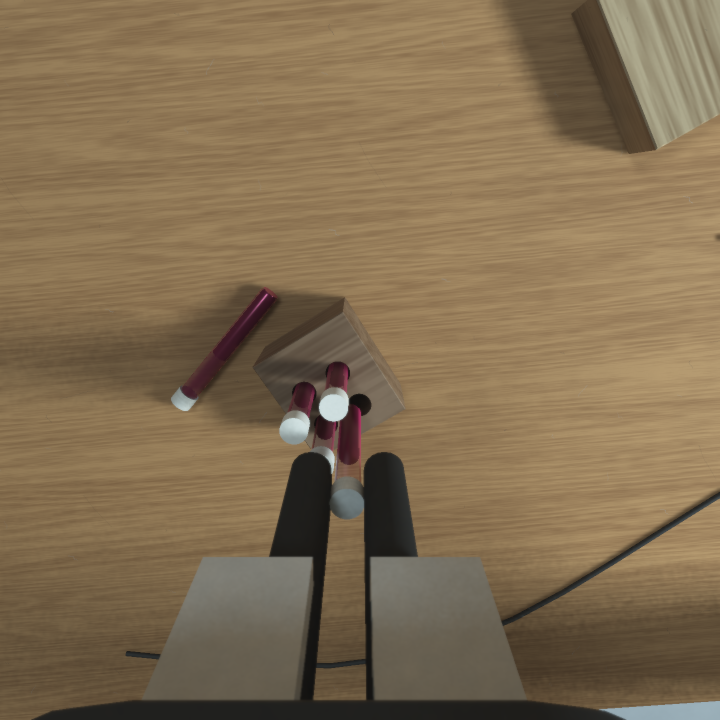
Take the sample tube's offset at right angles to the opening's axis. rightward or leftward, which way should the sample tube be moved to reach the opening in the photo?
rightward

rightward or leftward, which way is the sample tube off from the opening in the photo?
leftward

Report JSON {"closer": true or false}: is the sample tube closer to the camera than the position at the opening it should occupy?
{"closer": false}
